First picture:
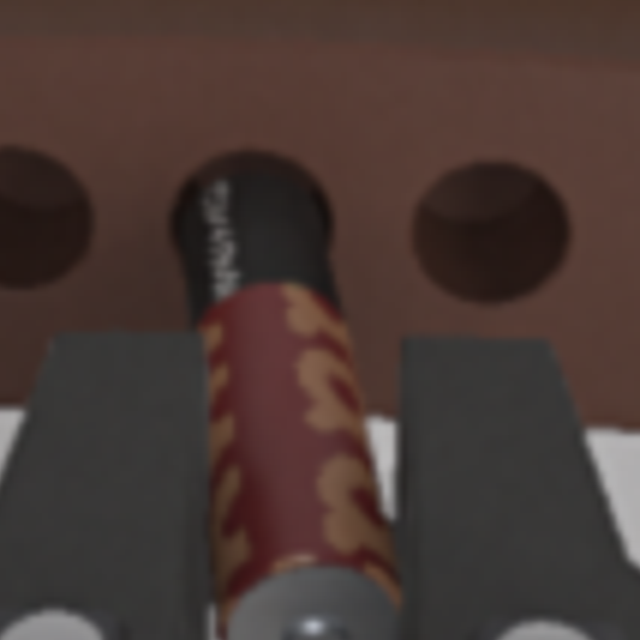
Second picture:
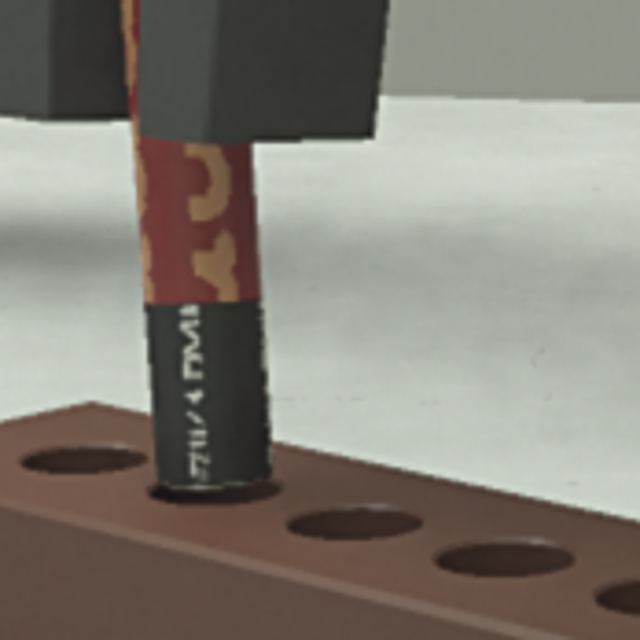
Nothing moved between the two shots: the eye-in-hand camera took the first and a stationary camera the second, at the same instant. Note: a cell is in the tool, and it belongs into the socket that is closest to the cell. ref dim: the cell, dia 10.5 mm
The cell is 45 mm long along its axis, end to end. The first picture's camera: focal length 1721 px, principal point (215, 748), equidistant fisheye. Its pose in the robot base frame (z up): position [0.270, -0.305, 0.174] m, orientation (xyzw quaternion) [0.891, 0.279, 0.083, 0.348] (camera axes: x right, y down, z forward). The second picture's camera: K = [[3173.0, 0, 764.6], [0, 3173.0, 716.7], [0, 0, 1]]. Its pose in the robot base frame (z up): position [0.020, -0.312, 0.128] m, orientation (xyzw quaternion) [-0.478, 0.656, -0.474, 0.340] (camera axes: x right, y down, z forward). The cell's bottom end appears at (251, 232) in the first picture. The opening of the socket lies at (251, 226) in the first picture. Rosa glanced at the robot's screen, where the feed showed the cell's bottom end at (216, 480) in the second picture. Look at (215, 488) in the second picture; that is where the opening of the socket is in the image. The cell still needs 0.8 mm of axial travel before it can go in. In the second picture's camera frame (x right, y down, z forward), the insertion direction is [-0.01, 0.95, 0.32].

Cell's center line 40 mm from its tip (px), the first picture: (306, 586)
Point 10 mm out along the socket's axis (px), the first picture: (247, 286)
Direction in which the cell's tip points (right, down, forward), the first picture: [-0.06, -0.72, 0.69]
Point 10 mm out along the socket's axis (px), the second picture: (209, 379)
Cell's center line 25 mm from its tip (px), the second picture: (196, 198)
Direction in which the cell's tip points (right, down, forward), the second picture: [0.03, 0.98, 0.20]
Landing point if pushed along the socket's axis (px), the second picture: (216, 488)
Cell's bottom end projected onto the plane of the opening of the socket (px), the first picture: (251, 228)

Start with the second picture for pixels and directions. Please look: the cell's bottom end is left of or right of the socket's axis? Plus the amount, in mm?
Right, 0.1 mm

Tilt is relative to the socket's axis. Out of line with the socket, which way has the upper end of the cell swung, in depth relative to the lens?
Away from the lens

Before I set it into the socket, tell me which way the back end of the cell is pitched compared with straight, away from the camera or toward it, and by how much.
Away from the camera by 7°

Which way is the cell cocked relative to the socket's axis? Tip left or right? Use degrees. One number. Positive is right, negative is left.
1
